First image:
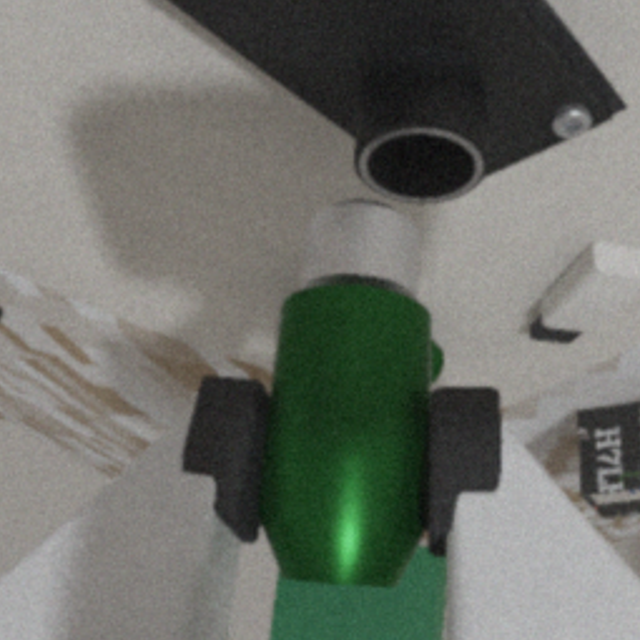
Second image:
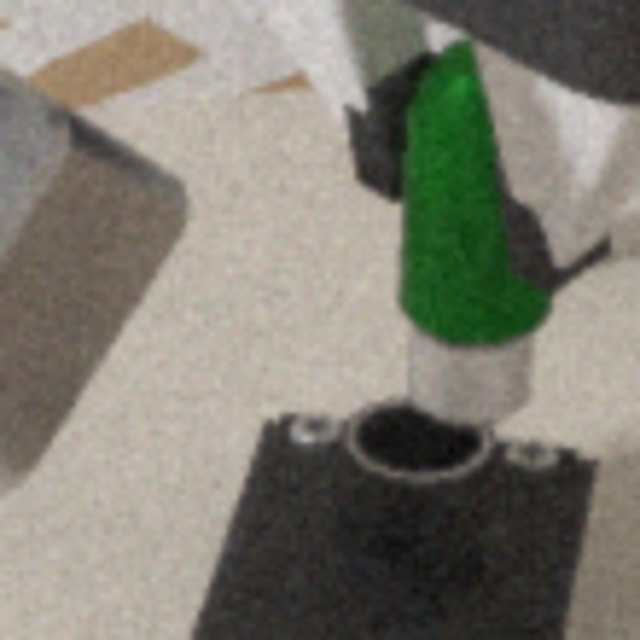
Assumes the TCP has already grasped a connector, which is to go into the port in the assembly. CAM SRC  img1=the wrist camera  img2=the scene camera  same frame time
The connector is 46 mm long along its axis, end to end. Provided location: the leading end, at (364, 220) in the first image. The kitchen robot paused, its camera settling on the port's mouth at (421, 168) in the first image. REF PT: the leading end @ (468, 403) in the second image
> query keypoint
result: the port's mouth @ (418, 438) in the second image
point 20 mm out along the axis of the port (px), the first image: (418, 299)
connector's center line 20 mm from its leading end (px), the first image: (352, 363)
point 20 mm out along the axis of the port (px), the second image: (428, 294)
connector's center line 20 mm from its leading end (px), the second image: (478, 256)
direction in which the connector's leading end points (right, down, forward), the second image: [-0.09, 0.91, 0.40]
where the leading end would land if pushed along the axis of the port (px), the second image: (463, 464)
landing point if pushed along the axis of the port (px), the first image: (368, 169)

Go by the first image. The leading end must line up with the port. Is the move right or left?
right
